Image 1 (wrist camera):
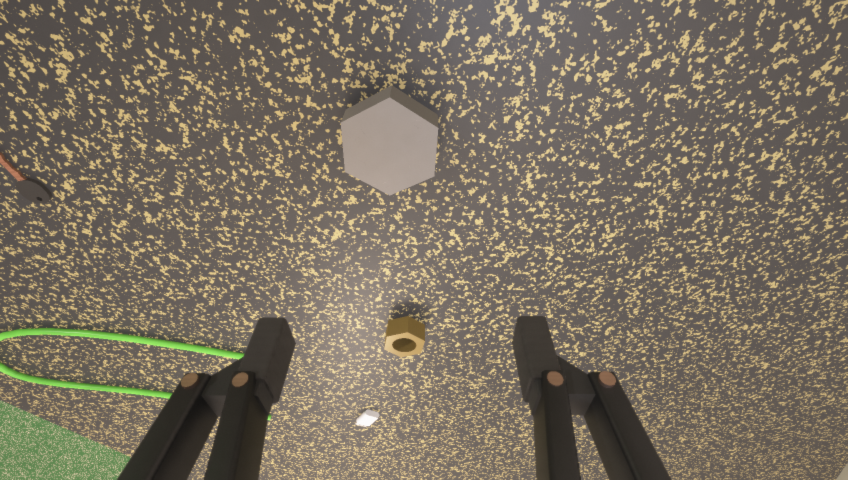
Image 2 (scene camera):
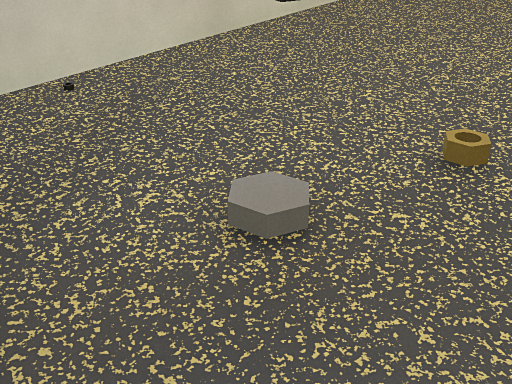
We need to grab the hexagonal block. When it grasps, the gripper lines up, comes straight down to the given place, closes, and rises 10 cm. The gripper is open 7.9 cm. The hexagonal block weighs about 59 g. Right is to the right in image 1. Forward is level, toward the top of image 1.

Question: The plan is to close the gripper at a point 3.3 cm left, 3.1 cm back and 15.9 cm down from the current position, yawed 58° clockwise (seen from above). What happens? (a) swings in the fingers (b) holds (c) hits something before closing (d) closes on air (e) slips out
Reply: e
